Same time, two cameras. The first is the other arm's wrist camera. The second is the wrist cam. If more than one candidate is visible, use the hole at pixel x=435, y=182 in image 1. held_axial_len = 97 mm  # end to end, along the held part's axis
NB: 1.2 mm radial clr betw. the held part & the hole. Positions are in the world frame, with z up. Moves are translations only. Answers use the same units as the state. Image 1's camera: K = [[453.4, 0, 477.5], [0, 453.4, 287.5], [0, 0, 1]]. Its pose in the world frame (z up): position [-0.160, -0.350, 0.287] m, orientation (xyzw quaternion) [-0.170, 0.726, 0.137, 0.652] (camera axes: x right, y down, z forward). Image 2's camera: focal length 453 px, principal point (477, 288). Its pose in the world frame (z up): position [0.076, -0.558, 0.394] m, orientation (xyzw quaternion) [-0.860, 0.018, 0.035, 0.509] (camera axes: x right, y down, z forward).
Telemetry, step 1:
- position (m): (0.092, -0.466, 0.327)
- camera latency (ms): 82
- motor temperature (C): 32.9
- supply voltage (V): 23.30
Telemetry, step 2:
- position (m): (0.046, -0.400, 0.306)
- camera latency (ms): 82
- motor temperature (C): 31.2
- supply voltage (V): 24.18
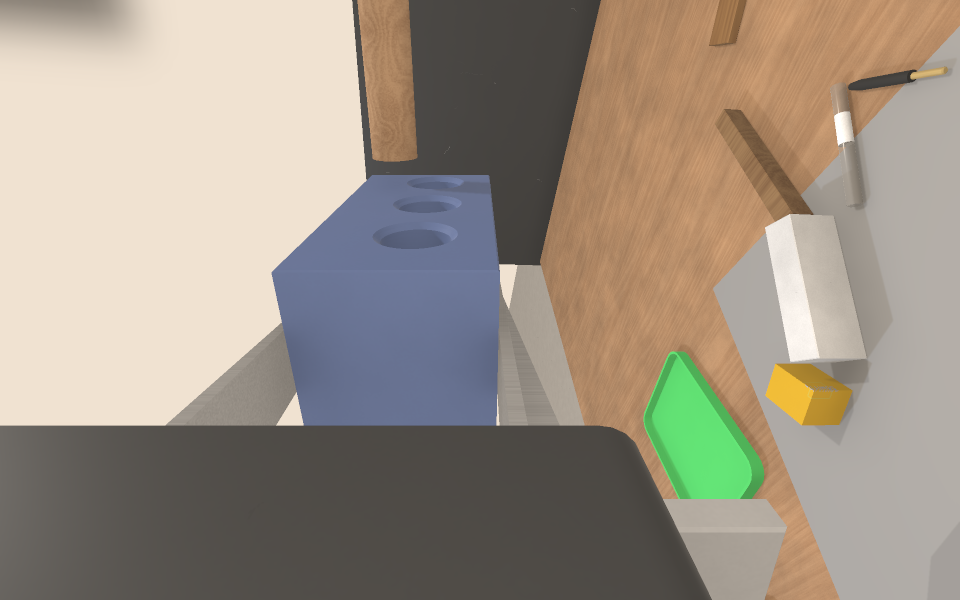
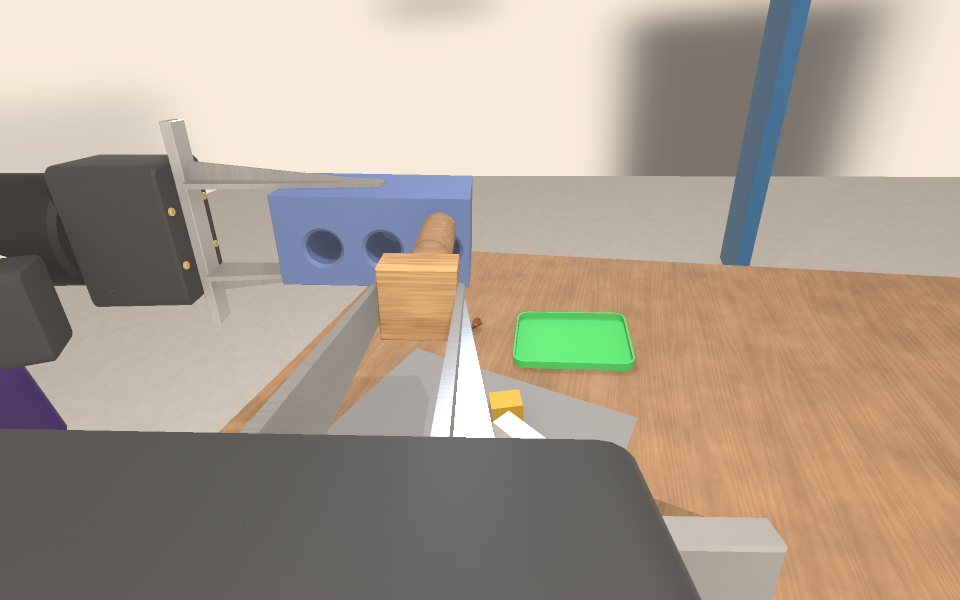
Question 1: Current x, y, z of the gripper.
(0.046, -0.400, 0.306)
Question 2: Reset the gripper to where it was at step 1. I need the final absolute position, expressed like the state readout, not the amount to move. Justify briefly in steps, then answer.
Now at (0.046, -0.400, 0.306)
Move by (0.046, -0.066, 0.021)
x: 0.046 + 0.046 = 0.092
y: -0.400 - 0.066 = -0.466
z: 0.306 + 0.021 = 0.327
Final answer: (0.092, -0.466, 0.327)
